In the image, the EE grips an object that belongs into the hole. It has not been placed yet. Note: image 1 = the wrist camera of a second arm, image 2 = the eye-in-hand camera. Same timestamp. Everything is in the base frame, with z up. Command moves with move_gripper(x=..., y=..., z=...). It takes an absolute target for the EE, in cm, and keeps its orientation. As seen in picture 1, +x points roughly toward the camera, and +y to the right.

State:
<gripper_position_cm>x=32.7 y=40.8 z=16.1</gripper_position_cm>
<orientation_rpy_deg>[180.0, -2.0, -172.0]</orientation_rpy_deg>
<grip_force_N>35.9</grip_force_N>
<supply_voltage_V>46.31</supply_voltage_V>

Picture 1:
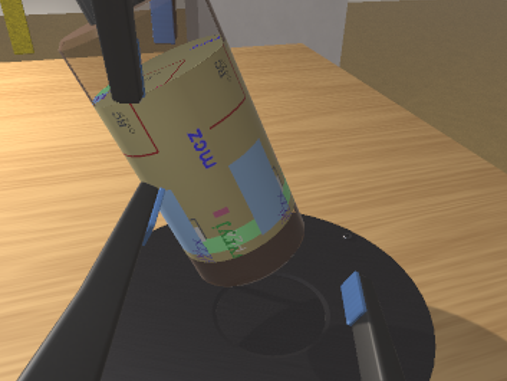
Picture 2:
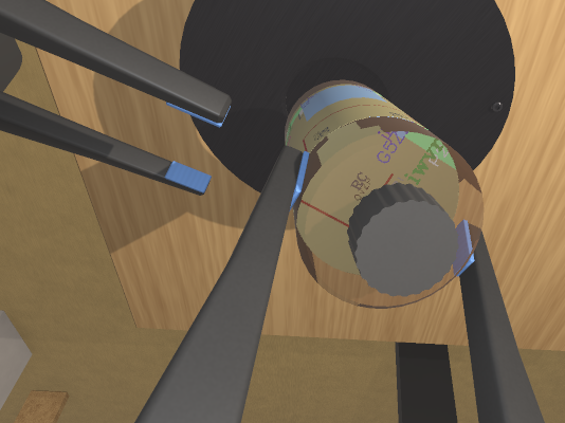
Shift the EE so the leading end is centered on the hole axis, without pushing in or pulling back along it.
move_gripper(x=32.5, y=41.8, z=16.1)
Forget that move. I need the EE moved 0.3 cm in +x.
move_gripper(x=33.0, y=40.8, z=16.1)
